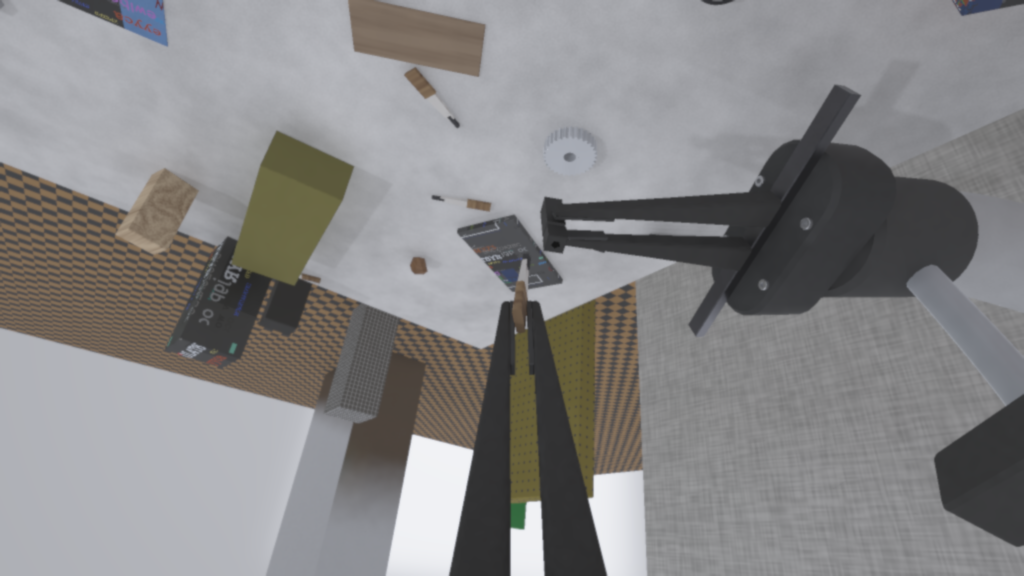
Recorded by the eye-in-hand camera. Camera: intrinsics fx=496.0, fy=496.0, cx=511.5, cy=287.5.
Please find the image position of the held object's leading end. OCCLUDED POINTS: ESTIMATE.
(526, 256)
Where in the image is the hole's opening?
(555, 244)
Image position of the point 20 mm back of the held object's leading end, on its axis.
(523, 282)
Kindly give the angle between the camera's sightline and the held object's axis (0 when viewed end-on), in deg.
27
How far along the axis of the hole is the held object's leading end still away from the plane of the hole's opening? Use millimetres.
6 mm
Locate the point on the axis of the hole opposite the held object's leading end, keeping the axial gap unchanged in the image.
(556, 254)
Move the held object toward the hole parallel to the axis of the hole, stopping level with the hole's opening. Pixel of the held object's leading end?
(526, 246)
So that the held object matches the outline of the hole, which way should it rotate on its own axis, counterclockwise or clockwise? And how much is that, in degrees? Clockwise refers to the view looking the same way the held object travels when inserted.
Can't tell exactly from this view: probably between 31° clockwise and 2° counterclockwise. I'd look again from closer, or from another side.
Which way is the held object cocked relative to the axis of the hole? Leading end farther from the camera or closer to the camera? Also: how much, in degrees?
11° farther
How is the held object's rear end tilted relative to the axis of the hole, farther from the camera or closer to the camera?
closer
